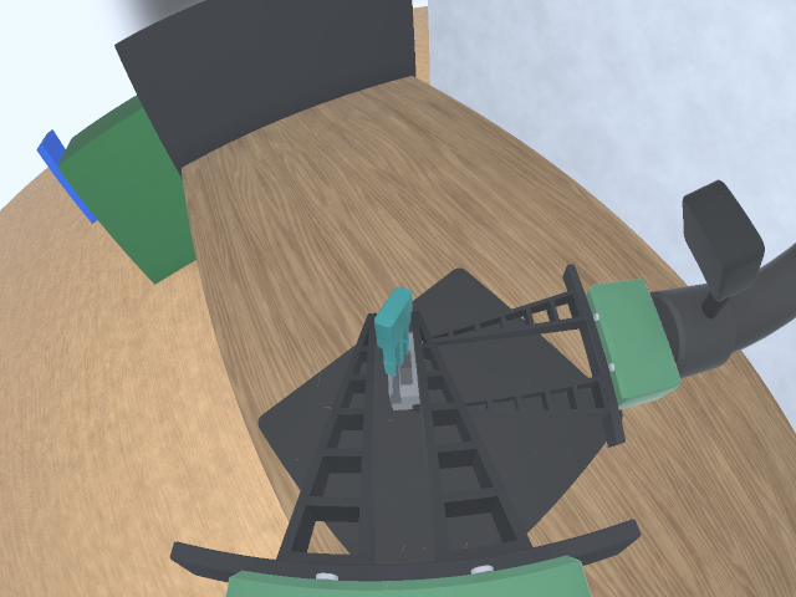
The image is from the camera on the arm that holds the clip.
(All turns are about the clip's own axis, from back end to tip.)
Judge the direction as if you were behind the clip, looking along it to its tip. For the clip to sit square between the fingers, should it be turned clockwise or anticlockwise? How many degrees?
29° anticlockwise

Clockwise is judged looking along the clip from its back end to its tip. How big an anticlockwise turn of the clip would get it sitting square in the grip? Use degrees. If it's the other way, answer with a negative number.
29
